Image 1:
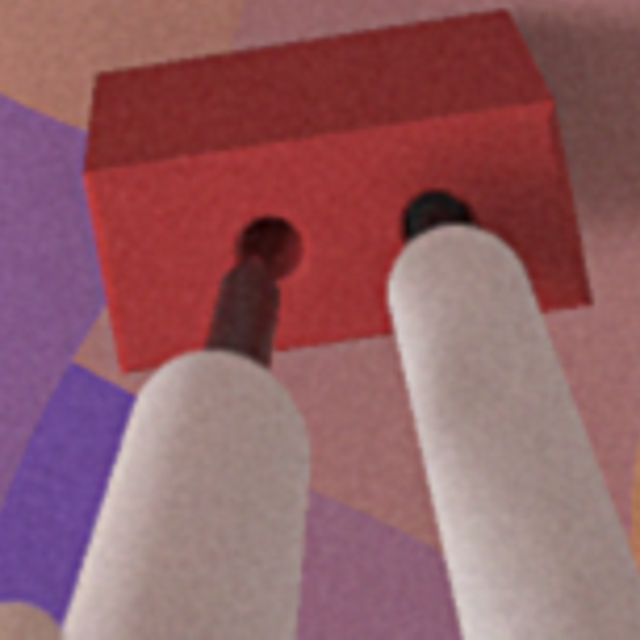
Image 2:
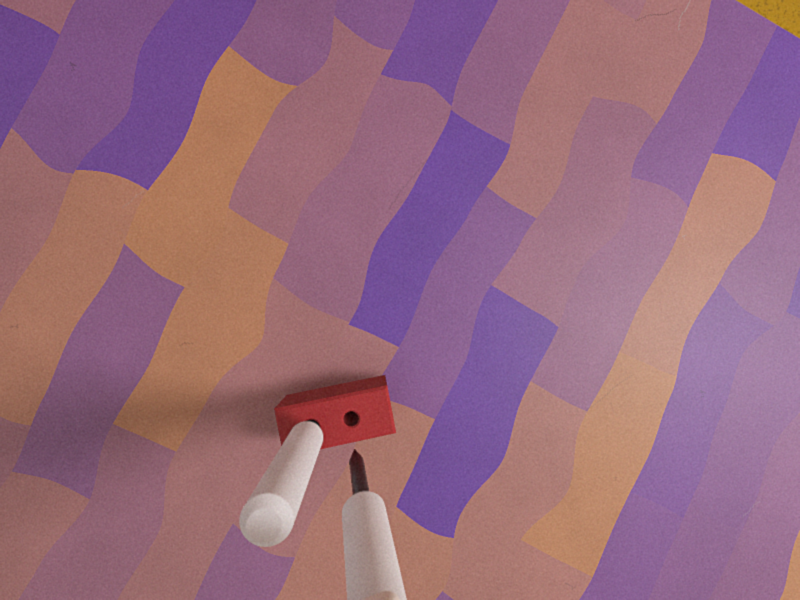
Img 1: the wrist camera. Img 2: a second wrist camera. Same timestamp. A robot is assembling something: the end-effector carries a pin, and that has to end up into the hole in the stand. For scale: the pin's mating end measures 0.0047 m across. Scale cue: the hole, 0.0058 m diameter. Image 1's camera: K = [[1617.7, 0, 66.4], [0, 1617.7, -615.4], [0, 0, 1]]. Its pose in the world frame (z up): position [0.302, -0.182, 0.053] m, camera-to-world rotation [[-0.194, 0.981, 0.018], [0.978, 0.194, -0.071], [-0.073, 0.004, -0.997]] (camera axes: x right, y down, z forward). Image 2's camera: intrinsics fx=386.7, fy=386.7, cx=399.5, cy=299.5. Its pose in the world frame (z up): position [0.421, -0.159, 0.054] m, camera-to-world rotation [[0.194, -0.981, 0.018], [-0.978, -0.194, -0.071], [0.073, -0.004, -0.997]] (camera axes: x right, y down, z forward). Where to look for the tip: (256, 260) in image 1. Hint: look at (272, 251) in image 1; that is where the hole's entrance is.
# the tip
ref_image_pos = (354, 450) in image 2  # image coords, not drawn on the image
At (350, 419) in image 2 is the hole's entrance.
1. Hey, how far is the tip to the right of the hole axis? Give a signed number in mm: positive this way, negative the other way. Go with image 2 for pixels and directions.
2.9
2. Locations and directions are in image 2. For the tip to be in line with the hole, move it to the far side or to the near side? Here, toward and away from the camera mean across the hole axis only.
near side
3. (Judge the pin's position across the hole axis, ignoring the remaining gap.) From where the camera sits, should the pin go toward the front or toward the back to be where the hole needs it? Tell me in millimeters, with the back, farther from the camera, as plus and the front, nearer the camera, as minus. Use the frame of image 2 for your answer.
-6.0 mm
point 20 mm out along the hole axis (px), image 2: (347, 438)
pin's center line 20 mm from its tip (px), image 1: (234, 371)
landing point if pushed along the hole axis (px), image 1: (249, 179)
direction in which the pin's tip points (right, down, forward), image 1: [0.19, 0.14, 0.97]
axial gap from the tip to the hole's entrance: 13.2 mm
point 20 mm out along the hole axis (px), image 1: (286, 392)
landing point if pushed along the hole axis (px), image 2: (356, 436)
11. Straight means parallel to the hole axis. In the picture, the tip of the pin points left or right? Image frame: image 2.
left
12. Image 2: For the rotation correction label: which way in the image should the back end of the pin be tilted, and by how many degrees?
Left, 8°
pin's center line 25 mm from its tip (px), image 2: (361, 497)
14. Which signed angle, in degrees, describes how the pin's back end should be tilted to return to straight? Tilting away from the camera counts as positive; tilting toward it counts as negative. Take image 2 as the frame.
-7°
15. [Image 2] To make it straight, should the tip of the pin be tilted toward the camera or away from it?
The tip should be tilted 7° away from the camera.
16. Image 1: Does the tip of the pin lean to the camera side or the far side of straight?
It leans to the far side, by 9°.
